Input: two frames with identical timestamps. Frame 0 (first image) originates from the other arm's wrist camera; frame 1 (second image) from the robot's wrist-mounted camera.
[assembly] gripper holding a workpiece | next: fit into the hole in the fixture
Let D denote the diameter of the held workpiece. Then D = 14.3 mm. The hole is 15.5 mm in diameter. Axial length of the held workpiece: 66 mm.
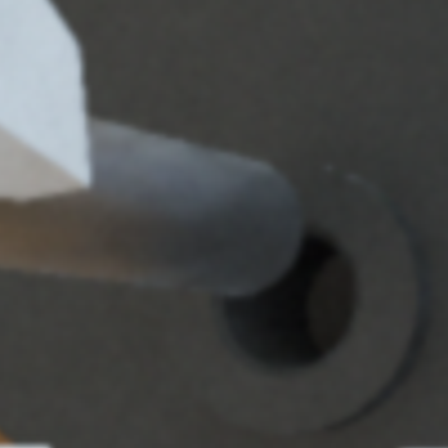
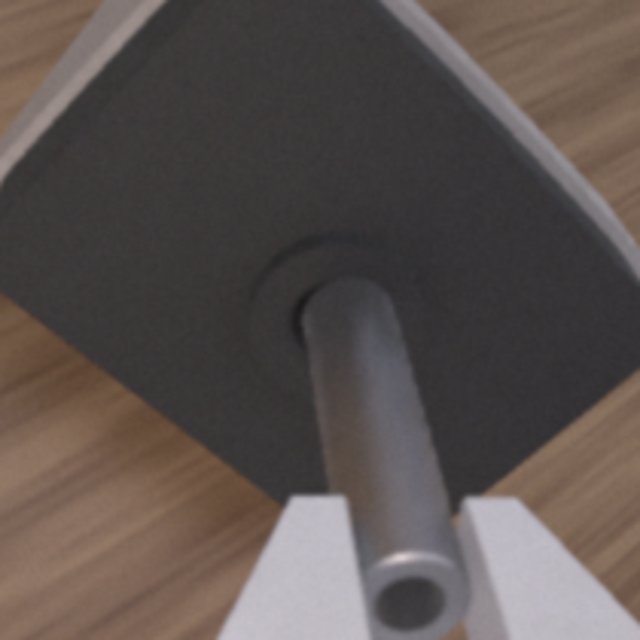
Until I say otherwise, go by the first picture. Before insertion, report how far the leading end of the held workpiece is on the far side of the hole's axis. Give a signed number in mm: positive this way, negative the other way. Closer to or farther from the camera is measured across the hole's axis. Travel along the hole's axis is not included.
1.9

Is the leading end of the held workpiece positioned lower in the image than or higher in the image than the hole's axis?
Higher

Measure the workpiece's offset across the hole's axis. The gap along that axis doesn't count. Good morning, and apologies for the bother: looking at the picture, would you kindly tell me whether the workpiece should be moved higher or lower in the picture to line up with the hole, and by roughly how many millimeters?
Lower, by 6.8 mm
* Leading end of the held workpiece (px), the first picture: (239, 227)
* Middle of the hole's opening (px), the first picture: (284, 298)
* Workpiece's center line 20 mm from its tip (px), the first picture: (152, 211)
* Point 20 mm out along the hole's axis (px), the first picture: (204, 289)
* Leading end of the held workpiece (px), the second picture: (348, 318)
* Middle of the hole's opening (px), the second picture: (338, 325)
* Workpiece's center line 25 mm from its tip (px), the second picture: (368, 404)
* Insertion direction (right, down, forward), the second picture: [0.01, -0.58, 0.81]
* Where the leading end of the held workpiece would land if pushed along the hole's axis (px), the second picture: (341, 287)
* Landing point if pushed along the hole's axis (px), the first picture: (279, 235)

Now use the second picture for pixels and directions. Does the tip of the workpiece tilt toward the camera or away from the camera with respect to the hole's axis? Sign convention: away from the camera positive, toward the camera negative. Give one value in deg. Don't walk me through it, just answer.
0.0

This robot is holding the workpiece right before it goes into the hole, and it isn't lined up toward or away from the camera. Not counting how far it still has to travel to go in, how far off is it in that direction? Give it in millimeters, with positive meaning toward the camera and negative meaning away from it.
+6.8 mm

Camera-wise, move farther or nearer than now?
Farther
